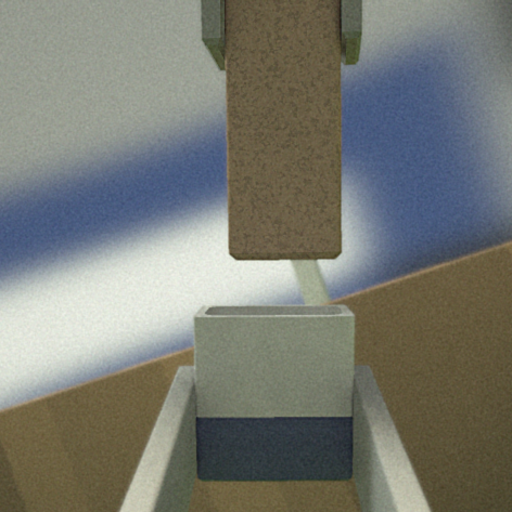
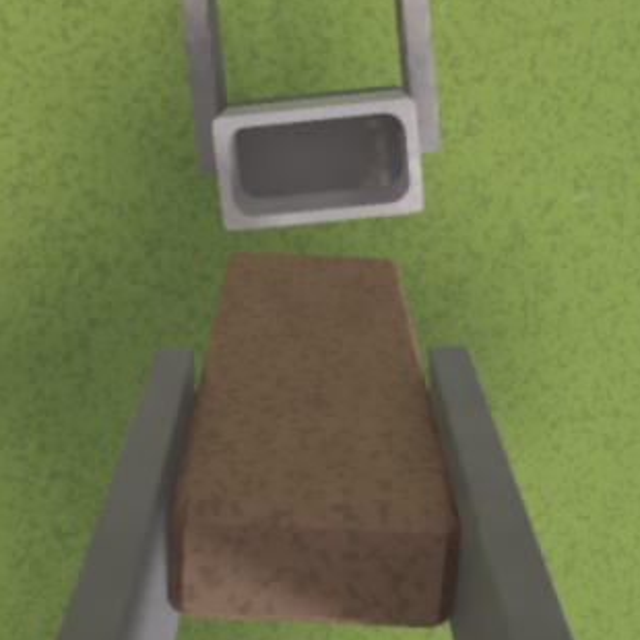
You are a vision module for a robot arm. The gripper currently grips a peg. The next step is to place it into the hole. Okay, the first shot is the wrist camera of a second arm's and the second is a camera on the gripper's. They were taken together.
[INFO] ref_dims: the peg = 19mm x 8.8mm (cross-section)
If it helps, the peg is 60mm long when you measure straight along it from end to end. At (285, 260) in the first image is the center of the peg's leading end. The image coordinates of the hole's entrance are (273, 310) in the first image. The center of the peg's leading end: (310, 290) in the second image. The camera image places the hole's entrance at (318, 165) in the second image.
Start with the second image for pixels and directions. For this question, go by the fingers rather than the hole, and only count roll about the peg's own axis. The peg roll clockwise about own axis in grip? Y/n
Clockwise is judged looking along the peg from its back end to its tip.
Yes
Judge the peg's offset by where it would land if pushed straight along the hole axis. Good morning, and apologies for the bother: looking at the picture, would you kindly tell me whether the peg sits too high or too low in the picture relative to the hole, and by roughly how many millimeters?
Too low, by 13.2 mm
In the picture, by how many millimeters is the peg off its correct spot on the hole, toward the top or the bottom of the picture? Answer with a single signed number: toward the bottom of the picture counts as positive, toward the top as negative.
+13.2 mm
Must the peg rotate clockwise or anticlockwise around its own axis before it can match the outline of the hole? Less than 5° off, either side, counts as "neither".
Anticlockwise
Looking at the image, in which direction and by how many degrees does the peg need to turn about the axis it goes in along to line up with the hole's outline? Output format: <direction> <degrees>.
counterclockwise 9
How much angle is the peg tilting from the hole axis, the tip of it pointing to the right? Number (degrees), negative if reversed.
-1
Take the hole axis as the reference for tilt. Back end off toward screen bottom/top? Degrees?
Toward screen bottom, 4°
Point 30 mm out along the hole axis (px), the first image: (272, 108)
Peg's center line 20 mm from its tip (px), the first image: (284, 142)
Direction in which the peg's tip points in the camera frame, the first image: [0.01, 1.00, 0.06]
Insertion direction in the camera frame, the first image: [0.01, 0.99, 0.14]
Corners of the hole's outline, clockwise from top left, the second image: (224, 129), (404, 110), (411, 201), (234, 218)
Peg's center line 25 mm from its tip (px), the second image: (311, 373)
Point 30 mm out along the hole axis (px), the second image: (316, 208)
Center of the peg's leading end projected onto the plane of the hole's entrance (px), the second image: (311, 276)
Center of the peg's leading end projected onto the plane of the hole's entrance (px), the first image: (286, 300)
